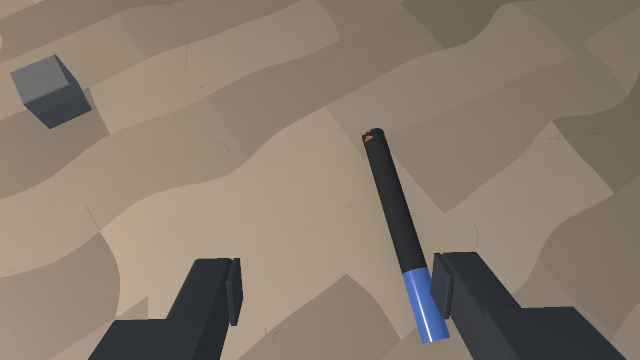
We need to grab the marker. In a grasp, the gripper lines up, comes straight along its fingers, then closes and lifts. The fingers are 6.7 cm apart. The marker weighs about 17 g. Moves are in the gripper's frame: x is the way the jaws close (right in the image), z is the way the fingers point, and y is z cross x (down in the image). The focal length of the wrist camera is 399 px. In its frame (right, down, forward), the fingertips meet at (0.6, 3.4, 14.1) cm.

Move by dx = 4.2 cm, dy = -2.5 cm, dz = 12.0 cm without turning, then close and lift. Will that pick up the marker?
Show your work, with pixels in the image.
Open fingertips: (337, 130) and (444, 129)
Their height above the table: 4.3 cm
Way in: clear.
Between the pads: nothing. They close 2.9 cm to the side of it.
Answer: No.

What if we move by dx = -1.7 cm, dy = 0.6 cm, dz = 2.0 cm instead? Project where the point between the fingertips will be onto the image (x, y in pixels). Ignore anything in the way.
(292, 261)

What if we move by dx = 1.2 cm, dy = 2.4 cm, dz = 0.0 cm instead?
(367, 331)
